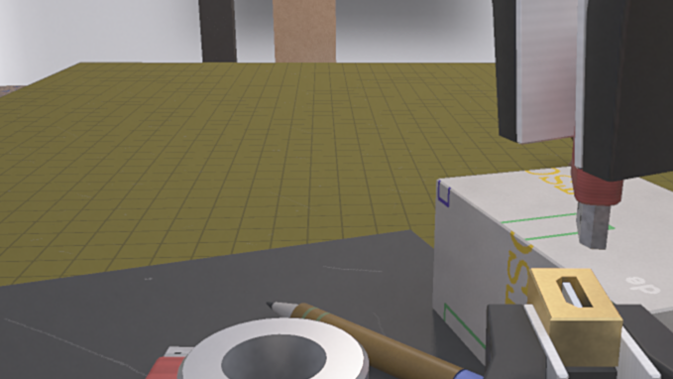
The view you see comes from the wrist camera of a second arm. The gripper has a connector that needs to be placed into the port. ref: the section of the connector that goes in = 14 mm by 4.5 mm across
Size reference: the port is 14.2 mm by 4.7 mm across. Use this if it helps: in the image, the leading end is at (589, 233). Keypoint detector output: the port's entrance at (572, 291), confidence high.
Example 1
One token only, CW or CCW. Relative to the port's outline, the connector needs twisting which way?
CCW
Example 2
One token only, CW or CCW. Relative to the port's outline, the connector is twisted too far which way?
CW
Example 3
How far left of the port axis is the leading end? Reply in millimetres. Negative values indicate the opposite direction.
-2.3
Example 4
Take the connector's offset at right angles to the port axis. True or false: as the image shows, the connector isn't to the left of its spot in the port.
True
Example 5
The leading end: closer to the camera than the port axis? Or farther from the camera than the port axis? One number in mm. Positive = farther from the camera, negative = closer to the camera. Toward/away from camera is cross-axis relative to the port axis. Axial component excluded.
-3.4
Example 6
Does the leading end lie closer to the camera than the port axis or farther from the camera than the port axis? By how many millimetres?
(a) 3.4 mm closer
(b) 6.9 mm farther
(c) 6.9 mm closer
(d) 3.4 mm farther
a
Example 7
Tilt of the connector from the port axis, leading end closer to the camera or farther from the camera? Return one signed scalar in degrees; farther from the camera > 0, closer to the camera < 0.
4.1
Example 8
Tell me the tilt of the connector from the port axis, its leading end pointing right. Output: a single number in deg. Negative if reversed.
-1.0
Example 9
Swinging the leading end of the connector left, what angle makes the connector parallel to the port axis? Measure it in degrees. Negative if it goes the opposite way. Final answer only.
-1.0
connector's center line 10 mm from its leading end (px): (595, 183)
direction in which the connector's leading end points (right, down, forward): [0.00, 0.93, 0.37]
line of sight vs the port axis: 65.2°
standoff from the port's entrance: 13.7 mm
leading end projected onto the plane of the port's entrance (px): (584, 299)
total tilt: 4.2°
